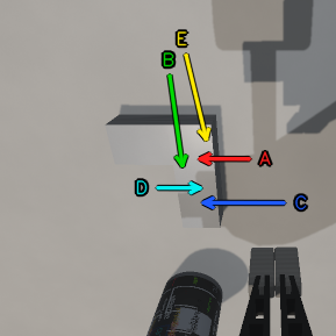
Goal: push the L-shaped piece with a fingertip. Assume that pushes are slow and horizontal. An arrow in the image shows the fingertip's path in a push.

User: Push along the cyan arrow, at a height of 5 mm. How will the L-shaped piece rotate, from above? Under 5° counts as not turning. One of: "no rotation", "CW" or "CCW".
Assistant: CCW
